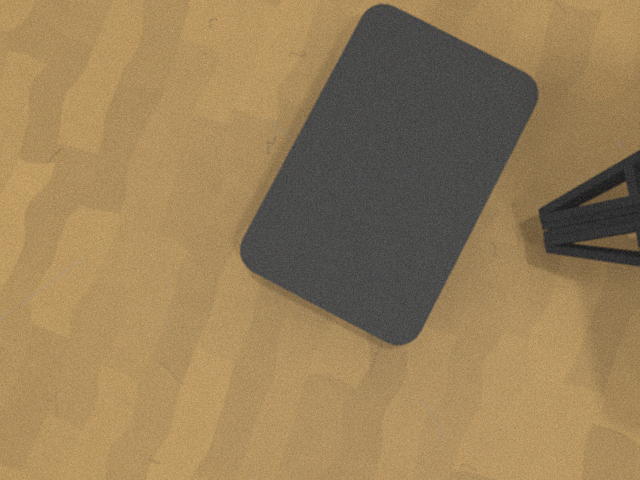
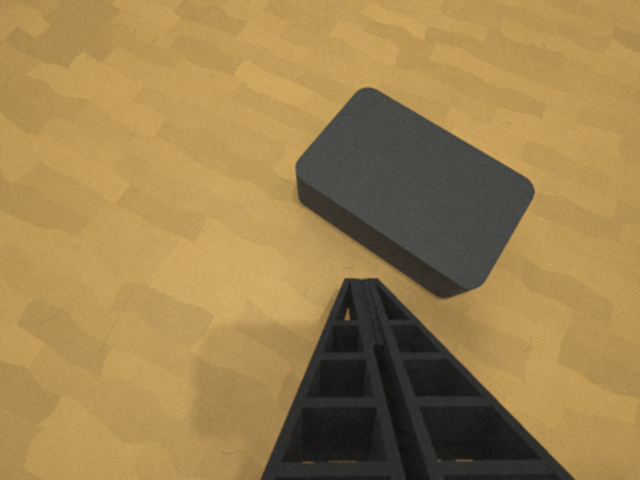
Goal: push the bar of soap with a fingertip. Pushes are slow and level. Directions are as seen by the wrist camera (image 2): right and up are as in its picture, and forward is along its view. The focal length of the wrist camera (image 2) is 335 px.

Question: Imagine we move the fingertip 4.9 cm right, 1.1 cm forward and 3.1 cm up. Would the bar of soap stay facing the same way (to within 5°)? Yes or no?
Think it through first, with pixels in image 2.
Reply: The push goes from (360, 290) to (478, 208).
In image 2, it goes mostly right.
The center of mass is at (406, 191). Projected to the push's height, it's at (409, 186).
The push's line passes below the center of mass.
Pushing right, below the center of mass, turns it counterclockwise.
Answer: No
